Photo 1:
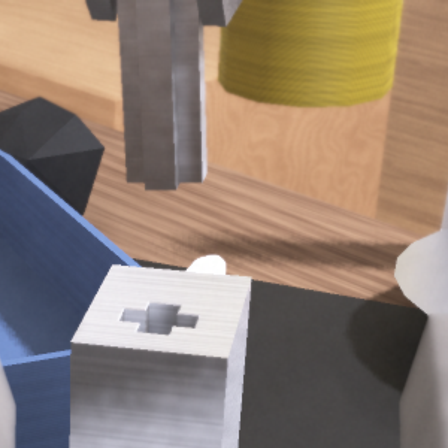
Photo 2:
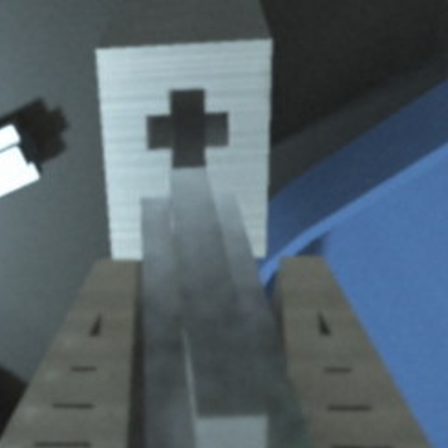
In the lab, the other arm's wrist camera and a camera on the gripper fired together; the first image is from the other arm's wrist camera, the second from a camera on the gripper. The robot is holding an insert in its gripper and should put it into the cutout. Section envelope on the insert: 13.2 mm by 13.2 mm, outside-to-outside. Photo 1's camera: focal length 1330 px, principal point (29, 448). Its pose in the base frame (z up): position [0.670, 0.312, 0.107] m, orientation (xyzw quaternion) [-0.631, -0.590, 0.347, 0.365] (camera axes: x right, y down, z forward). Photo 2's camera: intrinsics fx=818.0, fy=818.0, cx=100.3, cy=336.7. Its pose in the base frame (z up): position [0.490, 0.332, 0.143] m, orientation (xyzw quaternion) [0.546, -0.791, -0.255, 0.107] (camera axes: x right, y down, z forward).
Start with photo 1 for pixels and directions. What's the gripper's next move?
Tilt the insert's tail end 5° right, pivoting on its tip. Move the insert 4 mm closer to the camera. Then guide it straight in.

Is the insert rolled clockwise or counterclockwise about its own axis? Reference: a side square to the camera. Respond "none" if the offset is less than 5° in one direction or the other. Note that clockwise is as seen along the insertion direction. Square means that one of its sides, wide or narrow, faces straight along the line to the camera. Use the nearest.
Clockwise
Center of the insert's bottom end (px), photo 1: (166, 178)
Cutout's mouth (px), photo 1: (158, 317)
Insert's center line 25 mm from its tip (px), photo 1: (161, 31)
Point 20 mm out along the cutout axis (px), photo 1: (163, 211)
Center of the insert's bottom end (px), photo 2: (187, 213)
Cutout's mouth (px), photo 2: (188, 131)
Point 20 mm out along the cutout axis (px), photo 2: (185, 174)
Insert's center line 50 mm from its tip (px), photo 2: (220, 422)
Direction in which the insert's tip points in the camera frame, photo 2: [0.03, -0.50, 0.86]
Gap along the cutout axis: 25 mm
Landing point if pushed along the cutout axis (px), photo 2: (190, 155)
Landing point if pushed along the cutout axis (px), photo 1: (161, 308)
